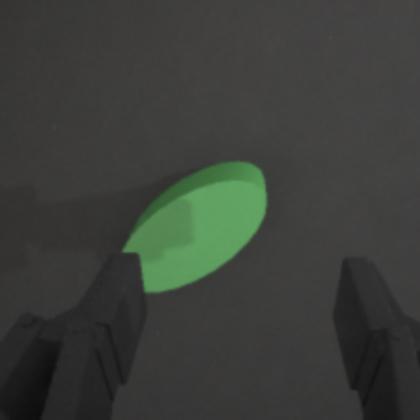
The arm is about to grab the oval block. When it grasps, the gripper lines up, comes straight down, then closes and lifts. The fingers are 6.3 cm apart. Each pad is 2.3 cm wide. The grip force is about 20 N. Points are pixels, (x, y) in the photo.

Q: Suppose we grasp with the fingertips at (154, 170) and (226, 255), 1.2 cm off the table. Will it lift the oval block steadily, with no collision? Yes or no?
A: Yes
